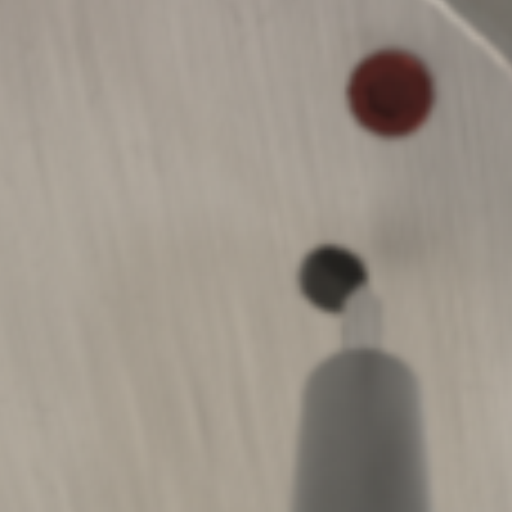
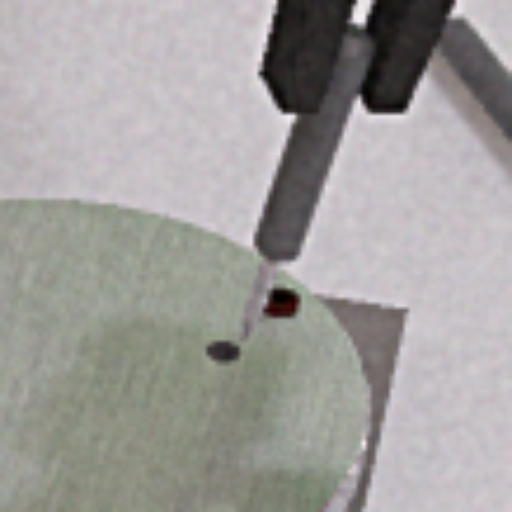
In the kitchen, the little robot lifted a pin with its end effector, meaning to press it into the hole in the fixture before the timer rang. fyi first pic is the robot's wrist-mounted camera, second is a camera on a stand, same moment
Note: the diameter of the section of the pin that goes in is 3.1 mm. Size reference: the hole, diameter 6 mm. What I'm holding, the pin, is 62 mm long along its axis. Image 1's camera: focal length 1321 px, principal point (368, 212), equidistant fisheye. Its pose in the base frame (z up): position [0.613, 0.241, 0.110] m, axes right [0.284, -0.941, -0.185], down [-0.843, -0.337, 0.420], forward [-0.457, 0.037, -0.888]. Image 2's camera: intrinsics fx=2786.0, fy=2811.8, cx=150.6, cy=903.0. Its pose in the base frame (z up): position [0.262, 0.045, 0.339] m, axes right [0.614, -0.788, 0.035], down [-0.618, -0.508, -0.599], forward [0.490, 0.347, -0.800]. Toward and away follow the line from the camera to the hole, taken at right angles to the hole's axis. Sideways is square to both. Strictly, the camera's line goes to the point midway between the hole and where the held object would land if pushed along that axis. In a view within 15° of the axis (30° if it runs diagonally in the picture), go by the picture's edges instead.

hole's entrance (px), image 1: (333, 279)
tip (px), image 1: (363, 286)
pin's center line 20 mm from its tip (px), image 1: (362, 402)
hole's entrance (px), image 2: (223, 351)
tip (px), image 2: (242, 341)
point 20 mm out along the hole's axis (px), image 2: (232, 251)
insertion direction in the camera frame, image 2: [-0.05, 0.67, 0.74]
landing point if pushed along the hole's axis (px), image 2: (241, 353)
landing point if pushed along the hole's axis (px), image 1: (369, 274)
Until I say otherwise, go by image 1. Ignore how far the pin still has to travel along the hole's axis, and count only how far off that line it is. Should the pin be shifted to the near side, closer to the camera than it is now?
No
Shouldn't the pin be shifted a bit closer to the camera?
No
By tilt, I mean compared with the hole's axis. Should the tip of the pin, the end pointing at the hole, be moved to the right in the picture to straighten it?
Yes
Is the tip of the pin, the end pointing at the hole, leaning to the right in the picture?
No
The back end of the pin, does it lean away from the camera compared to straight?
No
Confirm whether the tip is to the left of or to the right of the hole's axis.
right
